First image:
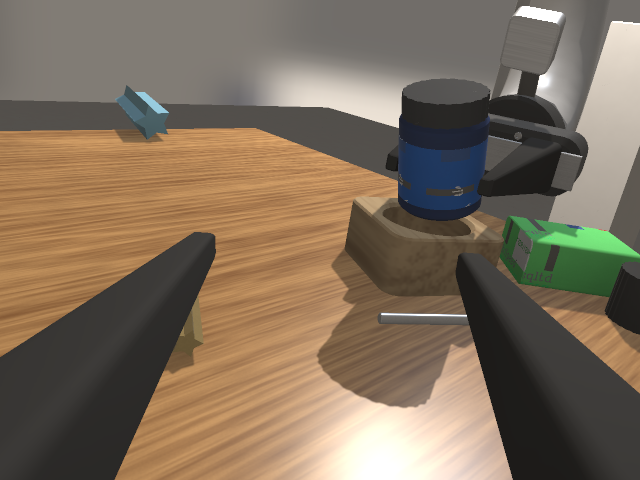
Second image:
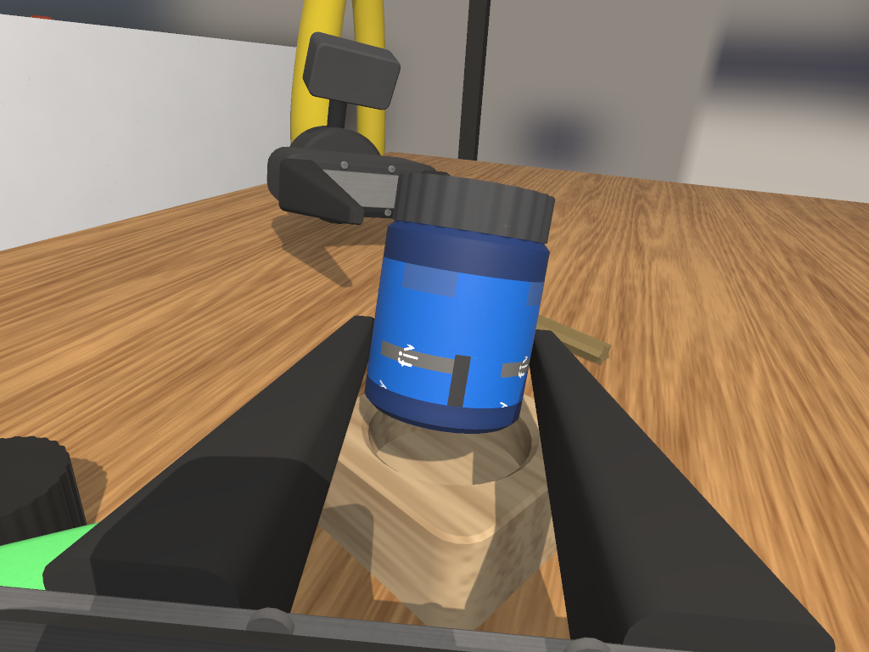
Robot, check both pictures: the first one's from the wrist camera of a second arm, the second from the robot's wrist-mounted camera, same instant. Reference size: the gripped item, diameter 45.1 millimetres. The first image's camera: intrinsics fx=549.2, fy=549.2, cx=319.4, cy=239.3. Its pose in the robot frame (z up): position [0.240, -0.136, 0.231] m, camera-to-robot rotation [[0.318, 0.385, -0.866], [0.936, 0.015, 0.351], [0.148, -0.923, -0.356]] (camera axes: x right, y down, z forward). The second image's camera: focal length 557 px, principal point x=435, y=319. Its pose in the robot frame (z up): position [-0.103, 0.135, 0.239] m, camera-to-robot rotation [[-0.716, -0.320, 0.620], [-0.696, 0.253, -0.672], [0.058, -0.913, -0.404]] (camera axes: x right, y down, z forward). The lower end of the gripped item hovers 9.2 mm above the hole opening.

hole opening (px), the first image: x=427, y=218
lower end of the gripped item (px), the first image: x=438, y=202
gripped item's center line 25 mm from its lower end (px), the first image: x=441, y=160
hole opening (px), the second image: x=450, y=425
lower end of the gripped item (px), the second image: x=440, y=406
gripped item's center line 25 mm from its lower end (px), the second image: x=454, y=322
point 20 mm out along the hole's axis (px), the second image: x=455, y=367
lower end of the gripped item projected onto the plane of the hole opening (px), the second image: x=439, y=432
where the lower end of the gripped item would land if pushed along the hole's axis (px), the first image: x=435, y=218
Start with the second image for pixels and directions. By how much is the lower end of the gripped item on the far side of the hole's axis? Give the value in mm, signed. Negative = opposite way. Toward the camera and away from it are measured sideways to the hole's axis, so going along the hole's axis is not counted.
-4.3
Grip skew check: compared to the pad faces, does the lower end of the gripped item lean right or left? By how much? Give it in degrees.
5° left
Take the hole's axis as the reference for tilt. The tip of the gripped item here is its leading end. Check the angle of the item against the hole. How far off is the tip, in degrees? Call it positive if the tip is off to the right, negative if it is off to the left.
-5°
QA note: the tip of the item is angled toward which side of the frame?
Left
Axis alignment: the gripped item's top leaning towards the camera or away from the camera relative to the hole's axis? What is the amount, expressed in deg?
15° away
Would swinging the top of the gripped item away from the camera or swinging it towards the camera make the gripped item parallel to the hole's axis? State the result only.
towards
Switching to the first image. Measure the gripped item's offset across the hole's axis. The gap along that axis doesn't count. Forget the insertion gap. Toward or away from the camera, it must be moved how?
Toward the camera
